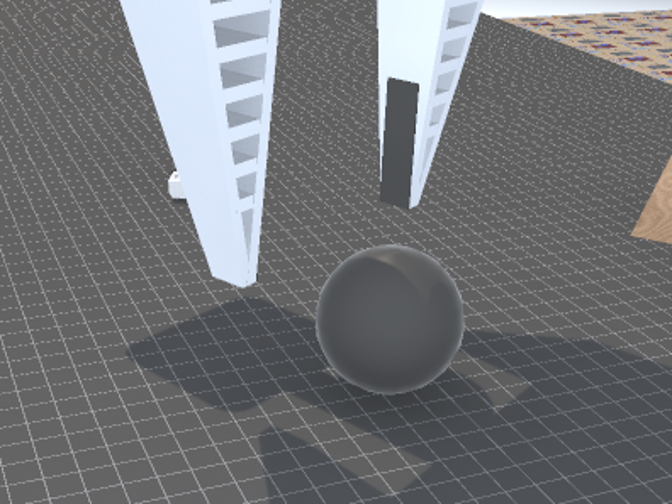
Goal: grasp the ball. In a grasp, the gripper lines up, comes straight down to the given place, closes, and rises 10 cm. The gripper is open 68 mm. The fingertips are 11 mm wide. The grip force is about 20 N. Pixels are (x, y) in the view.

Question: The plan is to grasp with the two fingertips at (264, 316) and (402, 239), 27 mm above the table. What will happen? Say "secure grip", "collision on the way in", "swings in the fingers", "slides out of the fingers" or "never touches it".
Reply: slides out of the fingers
